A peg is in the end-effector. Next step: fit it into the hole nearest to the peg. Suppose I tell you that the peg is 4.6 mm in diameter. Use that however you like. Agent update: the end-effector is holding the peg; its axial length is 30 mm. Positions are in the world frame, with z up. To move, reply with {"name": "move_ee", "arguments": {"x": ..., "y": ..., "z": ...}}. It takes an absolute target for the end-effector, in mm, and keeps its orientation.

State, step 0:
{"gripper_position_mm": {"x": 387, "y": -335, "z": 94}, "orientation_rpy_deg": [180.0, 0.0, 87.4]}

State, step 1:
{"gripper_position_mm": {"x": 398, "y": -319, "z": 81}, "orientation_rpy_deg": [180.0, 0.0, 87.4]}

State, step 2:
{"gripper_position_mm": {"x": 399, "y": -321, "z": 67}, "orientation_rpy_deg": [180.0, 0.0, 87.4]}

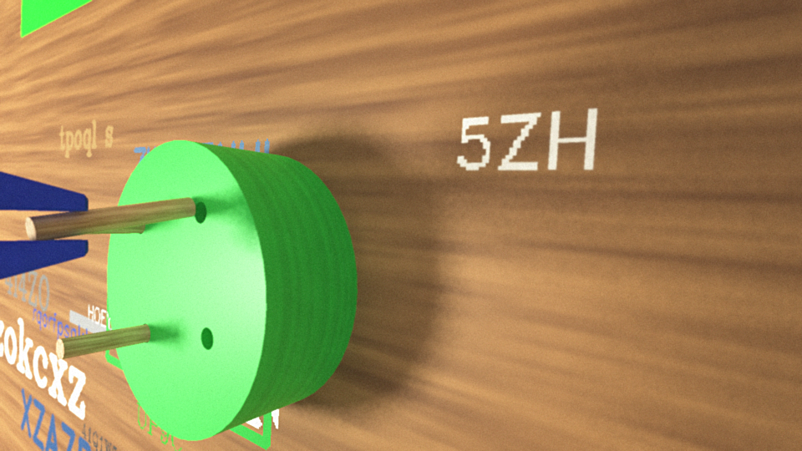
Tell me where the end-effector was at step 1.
{"x": 398, "y": -319, "z": 81}
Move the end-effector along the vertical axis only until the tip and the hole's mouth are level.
{"name": "move_ee", "arguments": {"x": 399, "y": -321, "z": 66}}
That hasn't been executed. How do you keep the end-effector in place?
{"name": "move_ee", "arguments": {"x": 399, "y": -321, "z": 67}}
